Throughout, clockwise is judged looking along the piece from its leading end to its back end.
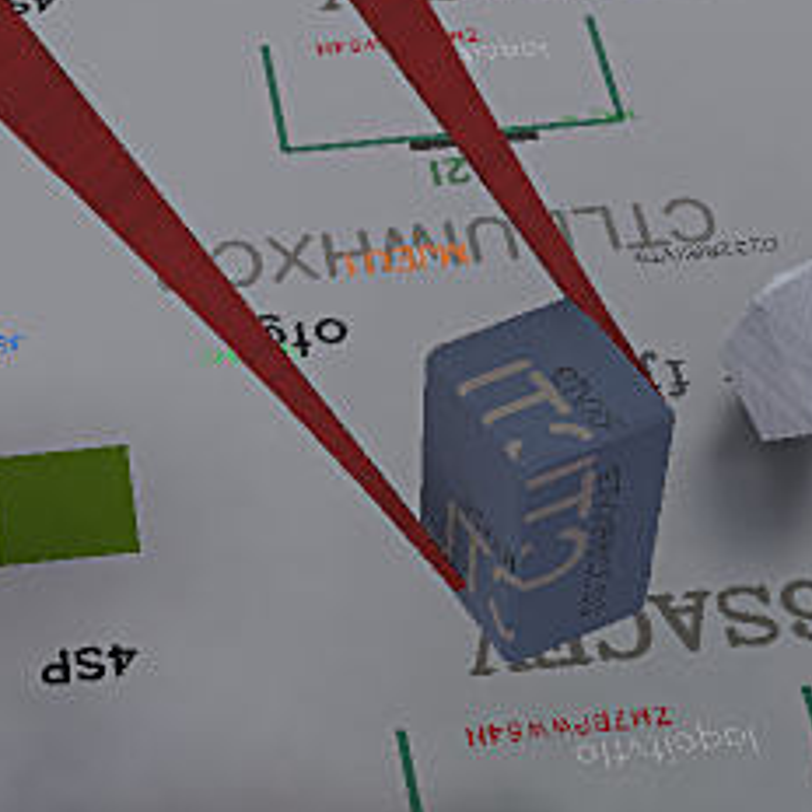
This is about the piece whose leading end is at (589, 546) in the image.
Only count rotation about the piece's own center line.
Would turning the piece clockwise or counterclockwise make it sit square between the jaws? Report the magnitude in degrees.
27.5 degrees counterclockwise
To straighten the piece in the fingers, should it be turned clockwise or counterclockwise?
counterclockwise
